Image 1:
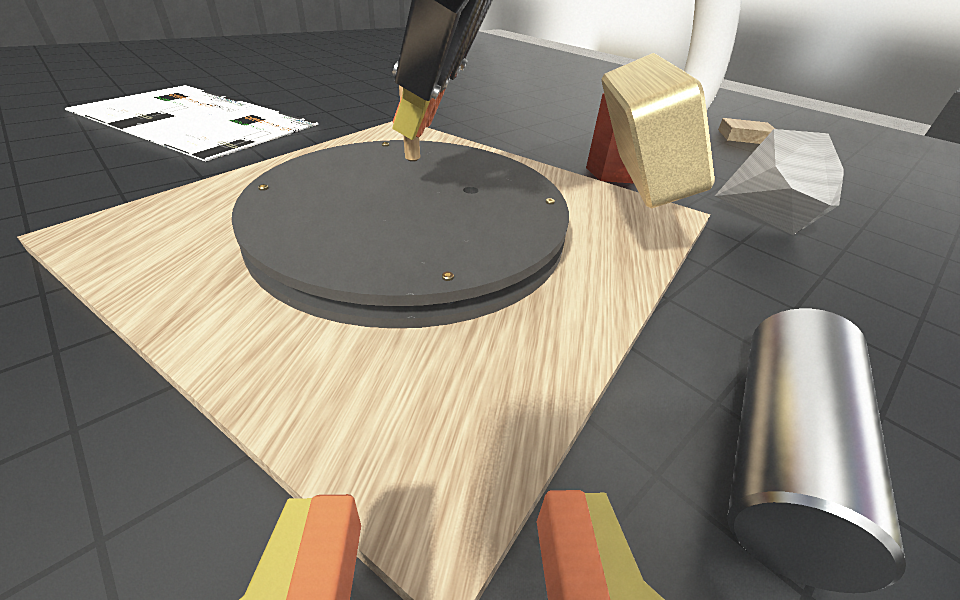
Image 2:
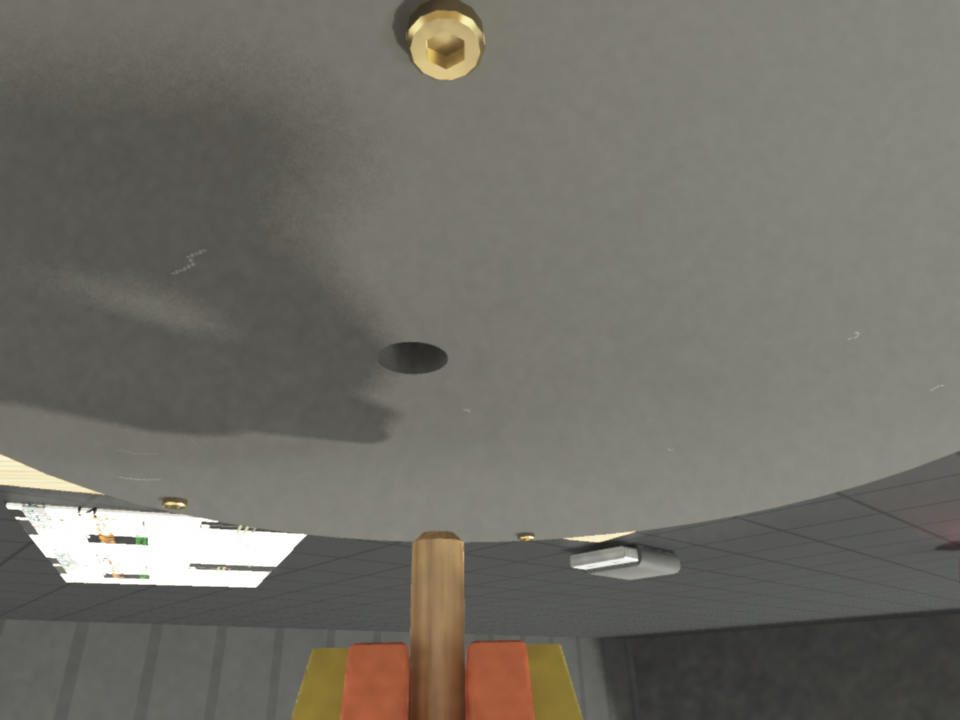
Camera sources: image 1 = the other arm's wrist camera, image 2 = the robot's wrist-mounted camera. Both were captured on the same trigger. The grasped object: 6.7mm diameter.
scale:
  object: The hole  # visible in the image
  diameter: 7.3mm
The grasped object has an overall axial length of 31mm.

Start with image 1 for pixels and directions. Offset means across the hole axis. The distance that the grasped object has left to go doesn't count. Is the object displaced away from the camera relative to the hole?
Yes
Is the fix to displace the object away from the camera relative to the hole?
No
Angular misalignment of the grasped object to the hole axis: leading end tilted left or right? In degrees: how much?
2° right
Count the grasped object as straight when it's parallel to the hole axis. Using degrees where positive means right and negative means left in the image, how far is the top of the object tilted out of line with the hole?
-2°
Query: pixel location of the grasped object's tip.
(412, 159)
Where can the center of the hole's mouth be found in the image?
(470, 190)
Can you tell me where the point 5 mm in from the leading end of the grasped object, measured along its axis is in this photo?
(412, 148)
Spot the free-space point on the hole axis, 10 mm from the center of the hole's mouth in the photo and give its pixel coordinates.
(471, 169)
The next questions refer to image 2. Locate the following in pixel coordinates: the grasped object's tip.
(438, 533)
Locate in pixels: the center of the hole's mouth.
(412, 358)
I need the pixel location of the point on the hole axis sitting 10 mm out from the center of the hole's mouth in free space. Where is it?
(410, 452)
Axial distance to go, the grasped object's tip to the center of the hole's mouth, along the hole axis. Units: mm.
12.3 mm
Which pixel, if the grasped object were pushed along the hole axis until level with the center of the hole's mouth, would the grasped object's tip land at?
(438, 444)
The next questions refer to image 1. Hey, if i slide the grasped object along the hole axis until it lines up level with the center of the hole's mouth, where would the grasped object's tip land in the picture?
(413, 185)
